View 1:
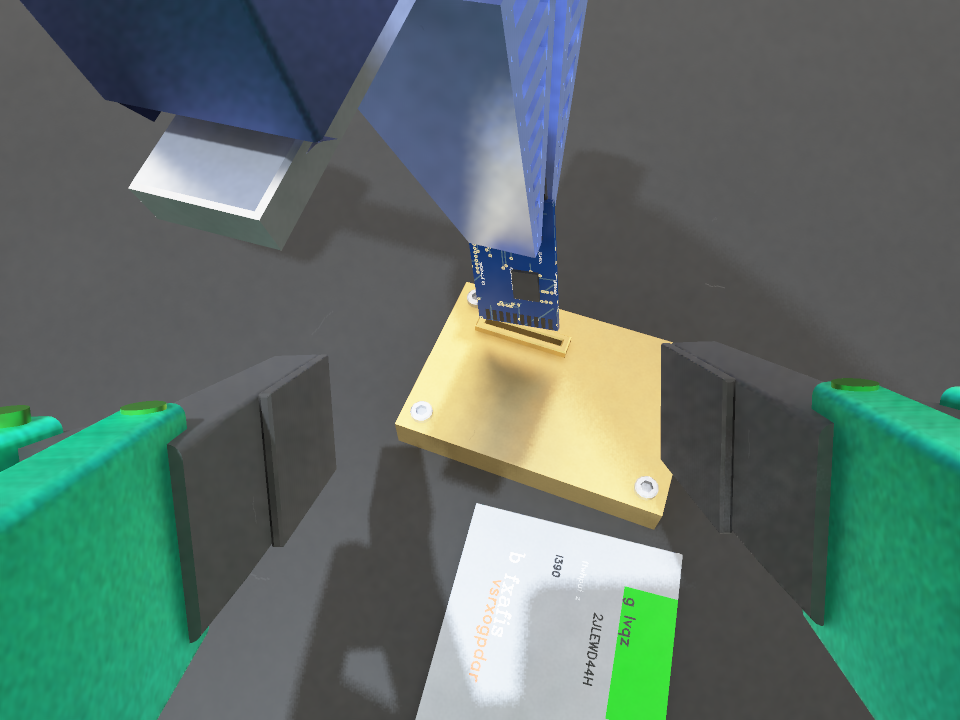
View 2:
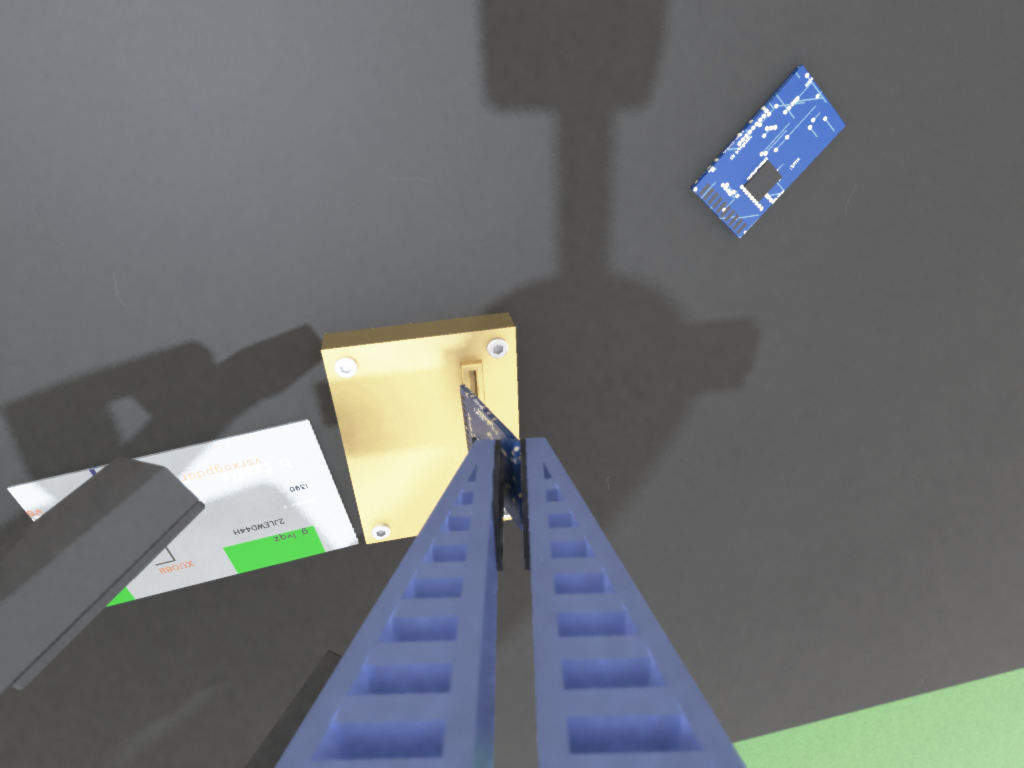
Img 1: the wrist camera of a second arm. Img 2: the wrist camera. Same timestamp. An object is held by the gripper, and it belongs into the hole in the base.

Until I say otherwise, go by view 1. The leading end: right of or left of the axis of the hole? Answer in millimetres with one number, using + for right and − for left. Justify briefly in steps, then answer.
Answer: Leading end at (518, 323), hole at (523, 330)
Gap along the axis ≈ 8.3 mm
Pushed straight in, it lands at (517, 340)
Its miss has a component of 4.7 px left
Scale that way ≈ 3.49 px/mm
Offset = 4.7 / 3.49 = 1.3 mm
So: -1.3
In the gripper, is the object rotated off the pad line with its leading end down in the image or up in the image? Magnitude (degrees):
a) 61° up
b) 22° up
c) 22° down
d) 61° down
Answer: c
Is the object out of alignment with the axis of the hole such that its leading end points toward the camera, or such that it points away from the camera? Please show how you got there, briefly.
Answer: If it were straight, the object would be seen about 36° from end-on
It's seen about 50° from end-on
Its rear end leans 50 - 36 = 14° away from the camera, so its leading end points toward the camera
So: Toward
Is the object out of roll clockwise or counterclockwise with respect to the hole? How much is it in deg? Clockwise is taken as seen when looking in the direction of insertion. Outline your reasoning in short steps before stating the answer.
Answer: Across its leading end, its midline runs from (480, 316) to (558, 329)
Matched to the hole, that would run from (480, 316) to (558, 329)
So it's rolled about 0°
So: 0°
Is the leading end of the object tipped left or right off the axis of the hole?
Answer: Right
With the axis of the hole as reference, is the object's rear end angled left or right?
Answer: Left
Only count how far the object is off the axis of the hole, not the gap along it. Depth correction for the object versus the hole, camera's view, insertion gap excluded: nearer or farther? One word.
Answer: farther
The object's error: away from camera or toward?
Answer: Toward the camera.
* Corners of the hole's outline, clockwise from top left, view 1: (486, 316), (562, 339), (560, 345), (484, 321)
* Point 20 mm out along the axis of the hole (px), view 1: (526, 286)
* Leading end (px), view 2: (466, 422)
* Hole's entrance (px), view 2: (475, 405)
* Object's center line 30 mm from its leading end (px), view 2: (505, 469)
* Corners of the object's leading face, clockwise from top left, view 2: (458, 385), (464, 383), (473, 457), (468, 459)
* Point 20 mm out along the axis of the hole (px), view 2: (486, 446)
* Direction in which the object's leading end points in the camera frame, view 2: [-0.37, -0.31, 0.88]
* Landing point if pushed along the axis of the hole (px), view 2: (462, 406)
